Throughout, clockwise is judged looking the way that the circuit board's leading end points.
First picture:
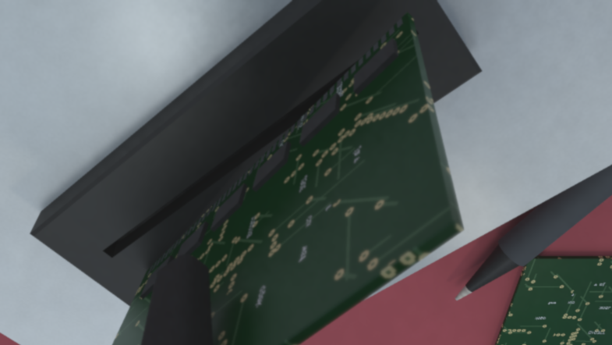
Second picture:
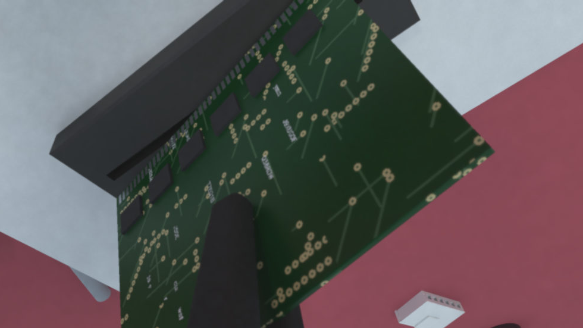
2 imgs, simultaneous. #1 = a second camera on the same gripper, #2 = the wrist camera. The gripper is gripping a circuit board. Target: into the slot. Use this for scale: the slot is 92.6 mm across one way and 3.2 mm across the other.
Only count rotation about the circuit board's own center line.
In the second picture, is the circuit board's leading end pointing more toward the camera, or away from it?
away

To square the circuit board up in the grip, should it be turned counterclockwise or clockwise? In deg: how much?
clockwise, 11 degrees

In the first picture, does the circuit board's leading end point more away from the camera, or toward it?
away

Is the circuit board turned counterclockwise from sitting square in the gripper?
yes
